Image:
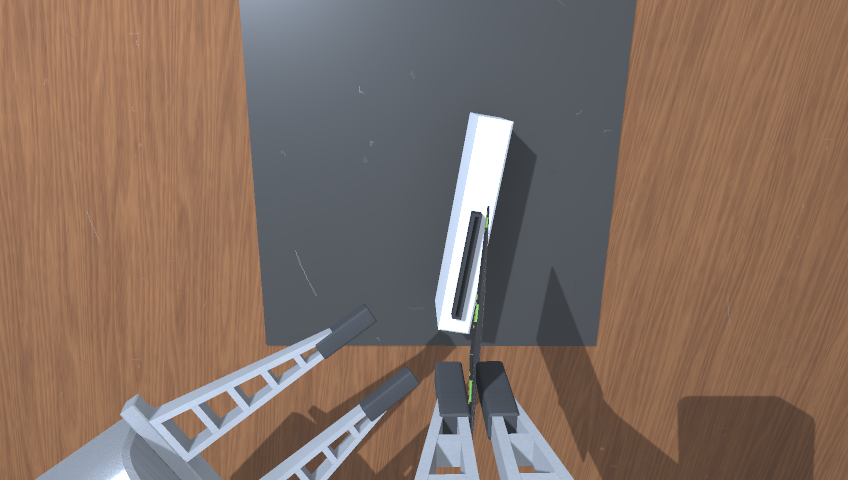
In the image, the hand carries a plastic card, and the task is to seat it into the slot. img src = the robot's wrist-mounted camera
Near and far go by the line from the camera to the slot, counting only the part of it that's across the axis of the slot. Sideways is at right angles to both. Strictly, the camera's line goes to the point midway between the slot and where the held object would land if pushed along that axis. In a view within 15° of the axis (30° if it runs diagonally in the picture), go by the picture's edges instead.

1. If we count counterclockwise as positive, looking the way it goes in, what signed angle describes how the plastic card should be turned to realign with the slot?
-10°
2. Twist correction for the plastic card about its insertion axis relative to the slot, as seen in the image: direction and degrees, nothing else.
clockwise 10°
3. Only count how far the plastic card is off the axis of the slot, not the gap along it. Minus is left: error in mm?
9 mm
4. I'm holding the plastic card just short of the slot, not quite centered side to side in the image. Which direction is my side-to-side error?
Rightward.
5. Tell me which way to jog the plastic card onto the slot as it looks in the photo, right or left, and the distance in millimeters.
Left, 9 millimeters
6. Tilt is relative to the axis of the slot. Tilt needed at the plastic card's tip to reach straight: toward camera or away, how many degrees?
Away, 9°
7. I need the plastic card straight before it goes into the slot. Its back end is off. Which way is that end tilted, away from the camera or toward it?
Away from the camera.
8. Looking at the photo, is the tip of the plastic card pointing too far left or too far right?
It's pointing too far right.
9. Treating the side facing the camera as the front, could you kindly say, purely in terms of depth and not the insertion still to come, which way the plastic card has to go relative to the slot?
Toward the back
